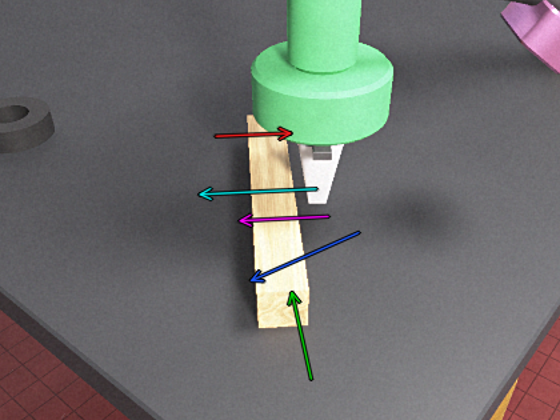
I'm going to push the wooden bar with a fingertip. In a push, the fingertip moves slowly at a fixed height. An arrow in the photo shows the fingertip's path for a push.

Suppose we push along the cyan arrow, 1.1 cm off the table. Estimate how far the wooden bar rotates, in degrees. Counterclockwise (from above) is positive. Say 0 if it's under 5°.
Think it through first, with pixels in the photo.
The push goes from (316, 189) to (200, 194).
In the photo, it goes mostly left.
The center of mass is at (272, 203).
The push's line passes above the center of mass.
Pushing left, above the center of mass, turns it counterclockwise.
Answer: 39
